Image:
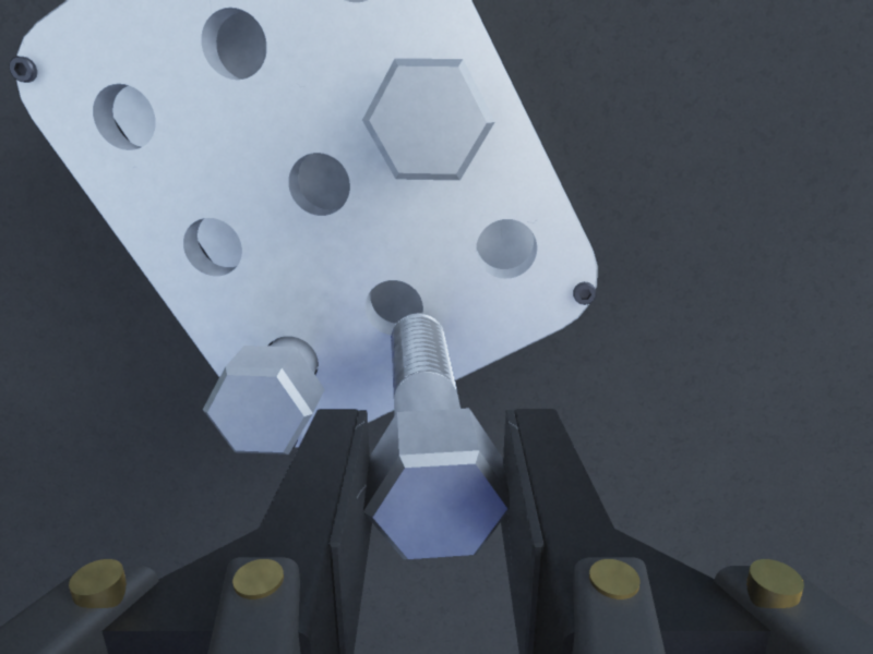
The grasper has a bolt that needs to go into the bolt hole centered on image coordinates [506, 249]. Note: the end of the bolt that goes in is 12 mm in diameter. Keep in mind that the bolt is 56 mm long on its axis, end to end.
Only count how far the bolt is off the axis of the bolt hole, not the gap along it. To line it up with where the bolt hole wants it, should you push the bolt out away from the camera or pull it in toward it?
Pull in
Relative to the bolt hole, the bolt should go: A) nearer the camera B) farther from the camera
A
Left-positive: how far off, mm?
18.2 mm
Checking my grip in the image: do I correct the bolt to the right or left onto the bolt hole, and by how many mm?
Right, 18.2 mm
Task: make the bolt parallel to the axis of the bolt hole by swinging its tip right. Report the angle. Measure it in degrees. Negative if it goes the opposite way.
+8
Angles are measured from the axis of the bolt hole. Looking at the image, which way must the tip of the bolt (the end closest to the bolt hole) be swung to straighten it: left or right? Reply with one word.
right
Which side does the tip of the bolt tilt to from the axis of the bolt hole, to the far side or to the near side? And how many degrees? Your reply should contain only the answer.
near side, 5°
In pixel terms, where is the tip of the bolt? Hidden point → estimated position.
[417, 336]
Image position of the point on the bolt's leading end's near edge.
[418, 312]
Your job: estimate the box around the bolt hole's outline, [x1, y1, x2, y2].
[476, 219, 537, 278]
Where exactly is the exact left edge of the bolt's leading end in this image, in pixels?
[391, 337]
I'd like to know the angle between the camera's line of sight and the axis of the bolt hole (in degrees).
14°
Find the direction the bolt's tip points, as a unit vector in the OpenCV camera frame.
[-0.08, -0.42, 0.90]
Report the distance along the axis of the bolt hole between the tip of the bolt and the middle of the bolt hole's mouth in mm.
Can't tell exactly when looking along the axis: roughly 0 to 14 mm. A side view would settle it.
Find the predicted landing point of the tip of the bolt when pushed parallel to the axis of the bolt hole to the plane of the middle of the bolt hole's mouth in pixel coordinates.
[418, 333]
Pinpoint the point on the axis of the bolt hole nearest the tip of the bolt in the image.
[507, 251]
